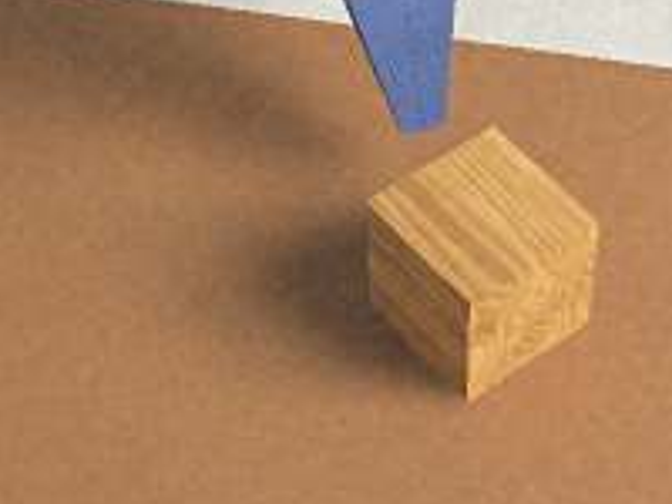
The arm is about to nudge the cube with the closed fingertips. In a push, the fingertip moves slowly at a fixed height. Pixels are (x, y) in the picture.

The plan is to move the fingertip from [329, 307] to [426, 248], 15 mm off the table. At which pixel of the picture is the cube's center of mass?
[480, 263]

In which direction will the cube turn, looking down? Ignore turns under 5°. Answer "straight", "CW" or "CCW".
CW
